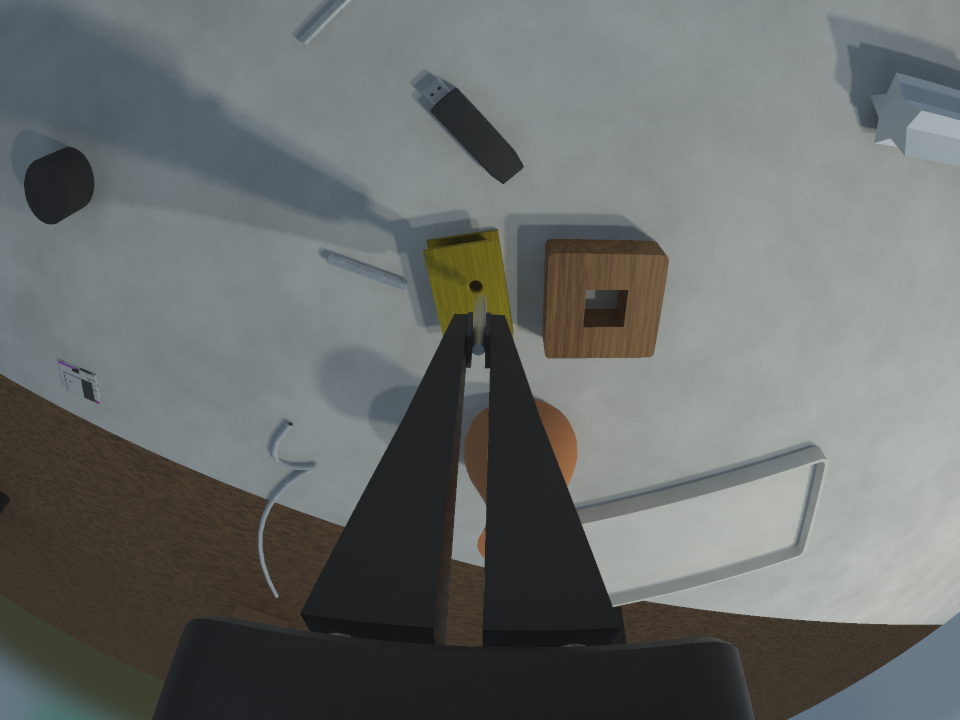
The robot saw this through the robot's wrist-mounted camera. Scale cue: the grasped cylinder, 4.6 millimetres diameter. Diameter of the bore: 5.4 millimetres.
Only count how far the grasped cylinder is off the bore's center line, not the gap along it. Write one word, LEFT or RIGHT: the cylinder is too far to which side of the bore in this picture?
RIGHT

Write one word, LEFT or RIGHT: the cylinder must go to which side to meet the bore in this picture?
LEFT
